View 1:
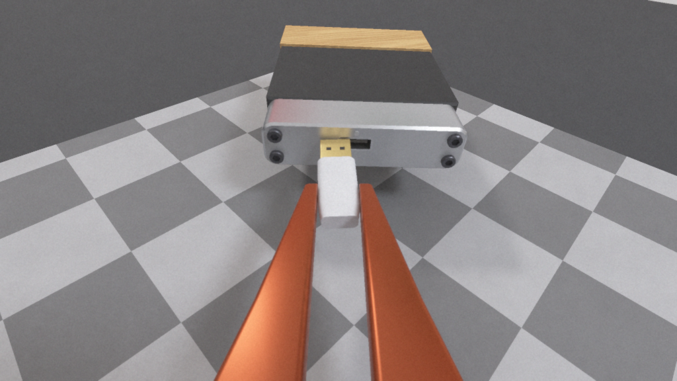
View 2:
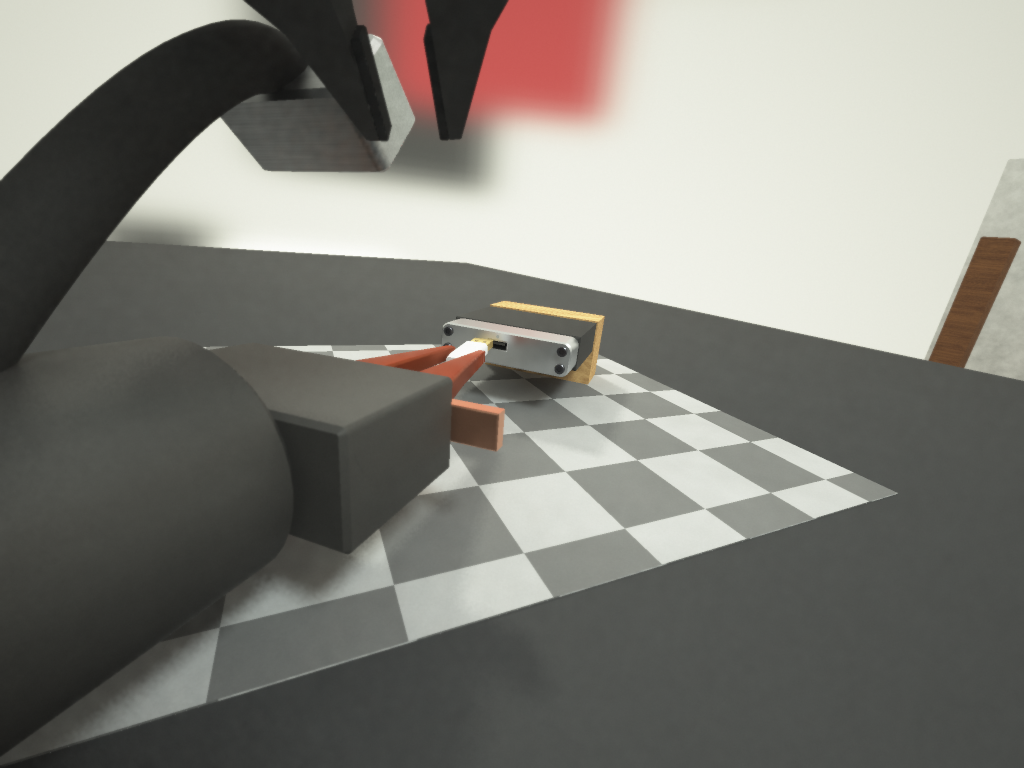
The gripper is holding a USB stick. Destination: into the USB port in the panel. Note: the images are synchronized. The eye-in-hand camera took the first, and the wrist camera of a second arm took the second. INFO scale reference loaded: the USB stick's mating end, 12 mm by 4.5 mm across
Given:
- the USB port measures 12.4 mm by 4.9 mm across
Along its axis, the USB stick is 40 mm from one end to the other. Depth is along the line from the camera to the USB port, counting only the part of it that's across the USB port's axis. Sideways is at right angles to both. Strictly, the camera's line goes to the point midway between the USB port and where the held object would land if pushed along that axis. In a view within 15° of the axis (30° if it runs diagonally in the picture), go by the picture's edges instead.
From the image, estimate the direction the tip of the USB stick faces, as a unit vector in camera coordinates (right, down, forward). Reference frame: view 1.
[-0.05, -0.74, 0.67]

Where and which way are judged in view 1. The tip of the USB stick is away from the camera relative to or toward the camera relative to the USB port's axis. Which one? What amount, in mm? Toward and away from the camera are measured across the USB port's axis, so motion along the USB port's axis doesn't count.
Toward, 1.2 mm

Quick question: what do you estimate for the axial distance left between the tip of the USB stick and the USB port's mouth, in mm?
0.6 mm

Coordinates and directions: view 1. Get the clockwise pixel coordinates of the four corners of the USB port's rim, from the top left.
(340, 138), (371, 139), (370, 149), (340, 148)

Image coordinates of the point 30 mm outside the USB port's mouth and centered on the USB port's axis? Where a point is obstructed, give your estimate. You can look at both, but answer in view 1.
(359, 193)

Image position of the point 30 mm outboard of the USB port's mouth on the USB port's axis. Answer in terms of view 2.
(476, 355)

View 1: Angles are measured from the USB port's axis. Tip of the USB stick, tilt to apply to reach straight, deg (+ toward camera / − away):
-6.2°

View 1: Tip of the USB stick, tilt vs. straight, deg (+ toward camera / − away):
6.2°

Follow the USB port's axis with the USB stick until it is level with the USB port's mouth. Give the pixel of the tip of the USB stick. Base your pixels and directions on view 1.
(335, 142)

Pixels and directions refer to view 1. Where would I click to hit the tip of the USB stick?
(335, 143)

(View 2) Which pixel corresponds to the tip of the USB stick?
(483, 342)

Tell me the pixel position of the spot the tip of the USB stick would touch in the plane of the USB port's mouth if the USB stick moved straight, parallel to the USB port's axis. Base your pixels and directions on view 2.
(484, 342)

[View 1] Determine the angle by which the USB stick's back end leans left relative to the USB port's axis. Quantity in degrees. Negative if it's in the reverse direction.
-1.8

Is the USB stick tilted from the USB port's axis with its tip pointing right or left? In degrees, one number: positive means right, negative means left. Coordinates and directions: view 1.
-1.8

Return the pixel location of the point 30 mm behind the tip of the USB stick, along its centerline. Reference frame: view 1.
(338, 199)

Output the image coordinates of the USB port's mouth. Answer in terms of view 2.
(497, 345)

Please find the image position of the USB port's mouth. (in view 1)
(355, 143)

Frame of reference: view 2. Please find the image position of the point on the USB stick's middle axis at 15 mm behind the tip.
(474, 349)

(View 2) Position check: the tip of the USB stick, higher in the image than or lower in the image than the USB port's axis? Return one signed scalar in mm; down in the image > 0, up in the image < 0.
-5.1

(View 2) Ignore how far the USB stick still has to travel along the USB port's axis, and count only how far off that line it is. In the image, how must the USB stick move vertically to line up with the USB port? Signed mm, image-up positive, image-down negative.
-5.1 mm
